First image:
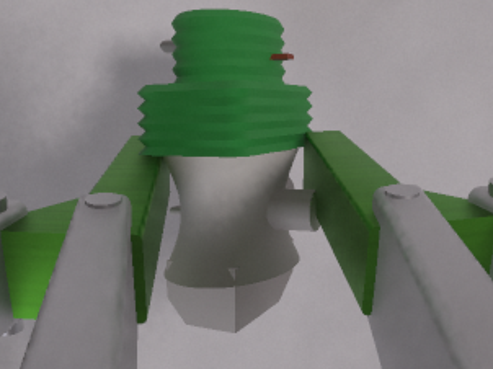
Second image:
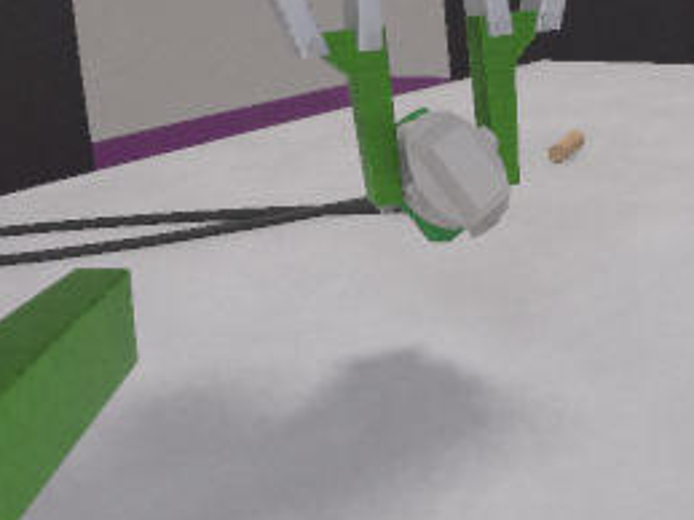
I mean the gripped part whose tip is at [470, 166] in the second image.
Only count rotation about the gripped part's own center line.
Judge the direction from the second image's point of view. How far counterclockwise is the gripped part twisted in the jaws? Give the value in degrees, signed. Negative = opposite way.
29
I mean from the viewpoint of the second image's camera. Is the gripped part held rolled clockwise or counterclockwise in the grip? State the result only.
Counterclockwise
